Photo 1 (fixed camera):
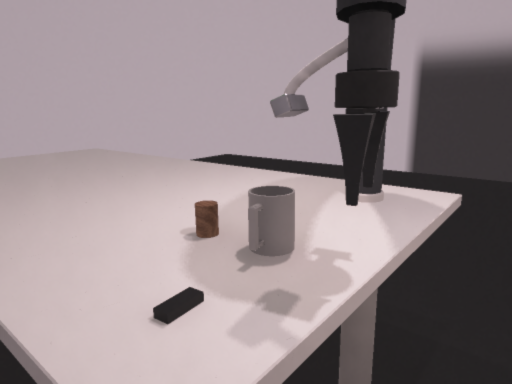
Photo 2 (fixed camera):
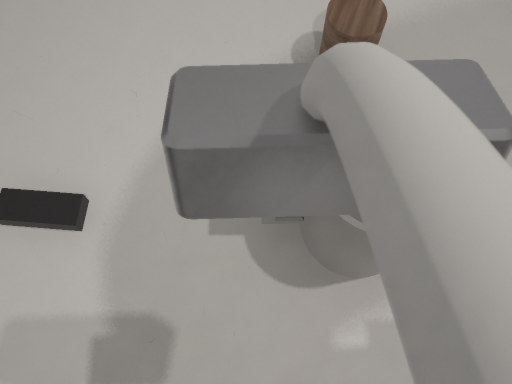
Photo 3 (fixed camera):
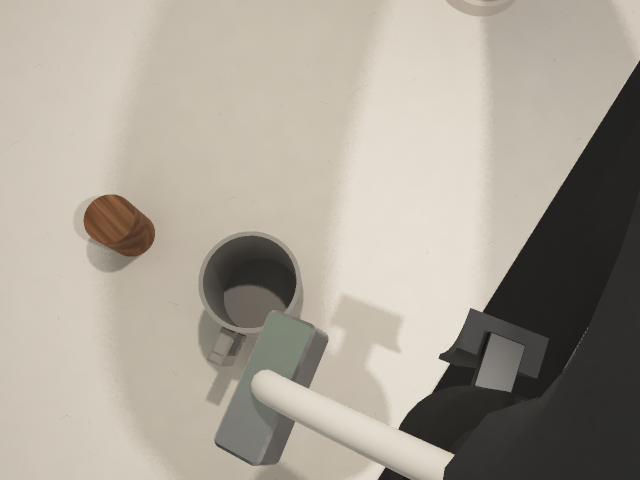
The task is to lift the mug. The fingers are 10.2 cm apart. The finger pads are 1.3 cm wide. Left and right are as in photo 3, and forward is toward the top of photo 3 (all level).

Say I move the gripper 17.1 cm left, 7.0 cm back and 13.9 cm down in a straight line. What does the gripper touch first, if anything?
The table
